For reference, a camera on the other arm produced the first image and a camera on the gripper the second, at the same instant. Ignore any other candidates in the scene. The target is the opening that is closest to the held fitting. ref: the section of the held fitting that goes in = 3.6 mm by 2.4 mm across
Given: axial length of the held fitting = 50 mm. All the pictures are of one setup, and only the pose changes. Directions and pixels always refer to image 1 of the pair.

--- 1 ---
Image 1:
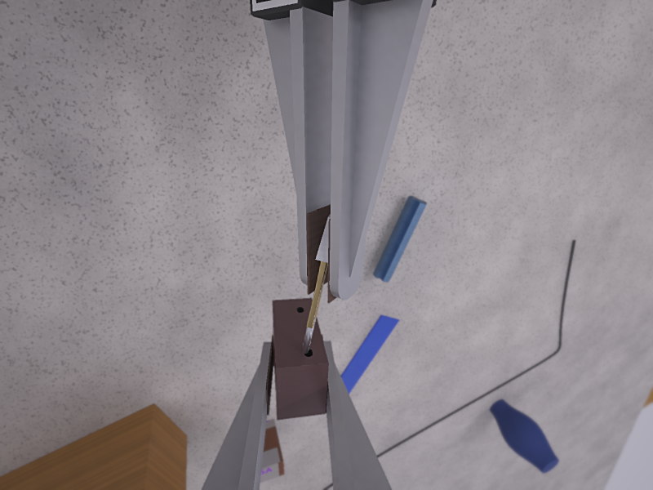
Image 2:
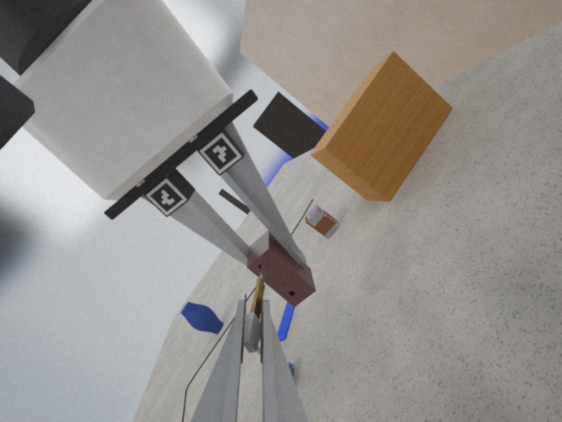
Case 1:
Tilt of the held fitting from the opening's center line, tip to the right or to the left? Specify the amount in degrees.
9° left

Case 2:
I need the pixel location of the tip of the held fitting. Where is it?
(305, 350)

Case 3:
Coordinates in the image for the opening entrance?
(308, 352)

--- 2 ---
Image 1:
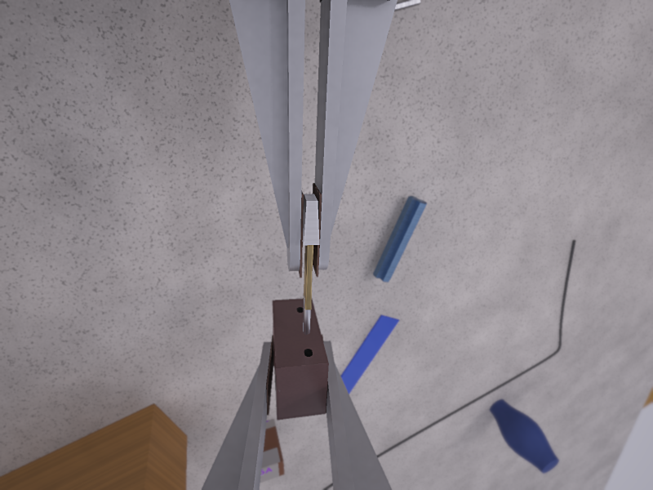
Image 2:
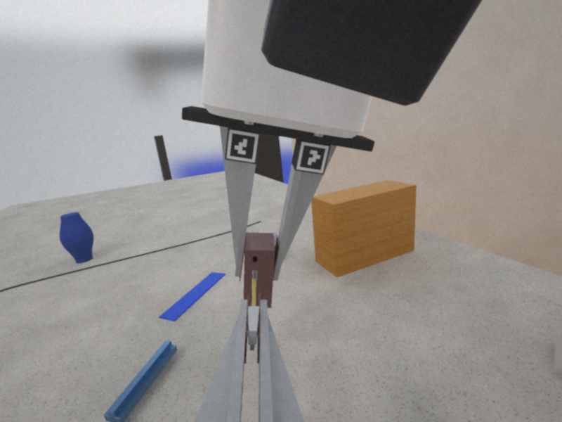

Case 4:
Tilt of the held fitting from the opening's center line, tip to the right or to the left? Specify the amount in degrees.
0°

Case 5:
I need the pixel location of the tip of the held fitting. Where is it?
(306, 331)

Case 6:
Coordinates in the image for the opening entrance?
(308, 352)
